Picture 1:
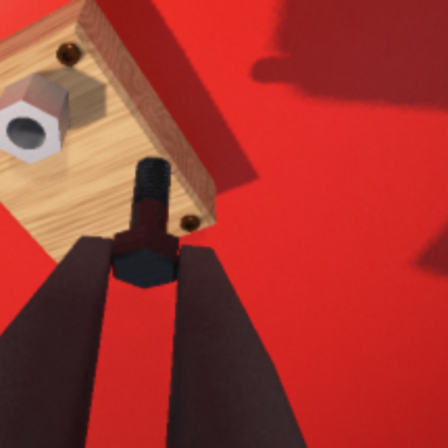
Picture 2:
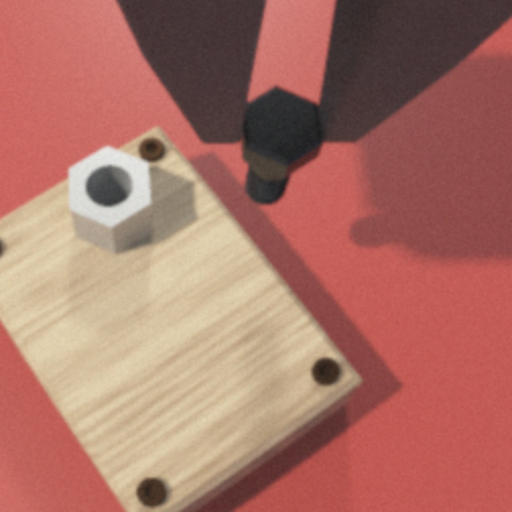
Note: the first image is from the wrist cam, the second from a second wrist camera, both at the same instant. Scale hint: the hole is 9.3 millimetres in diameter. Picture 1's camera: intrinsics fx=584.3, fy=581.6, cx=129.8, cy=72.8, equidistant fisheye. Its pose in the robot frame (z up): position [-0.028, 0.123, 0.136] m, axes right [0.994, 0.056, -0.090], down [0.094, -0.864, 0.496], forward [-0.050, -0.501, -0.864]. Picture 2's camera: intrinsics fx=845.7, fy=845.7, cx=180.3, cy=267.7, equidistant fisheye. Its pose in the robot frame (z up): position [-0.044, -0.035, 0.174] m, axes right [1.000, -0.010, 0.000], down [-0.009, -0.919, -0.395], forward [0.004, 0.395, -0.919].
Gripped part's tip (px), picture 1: (153, 167)
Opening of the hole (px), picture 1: (26, 133)
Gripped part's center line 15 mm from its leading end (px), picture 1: (149, 220)
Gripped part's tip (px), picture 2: (265, 186)
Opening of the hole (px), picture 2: (109, 185)
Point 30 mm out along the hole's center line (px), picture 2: (95, 96)
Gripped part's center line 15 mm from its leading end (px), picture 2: (273, 154)
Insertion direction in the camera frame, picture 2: [0.00, 0.40, 0.92]
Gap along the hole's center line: 4 mm
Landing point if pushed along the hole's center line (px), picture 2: (263, 196)
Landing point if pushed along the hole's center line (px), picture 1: (154, 156)
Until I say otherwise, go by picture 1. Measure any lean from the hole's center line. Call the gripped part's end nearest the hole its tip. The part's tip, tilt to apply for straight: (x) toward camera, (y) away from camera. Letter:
y
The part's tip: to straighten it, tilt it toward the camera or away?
Away, by 7°.
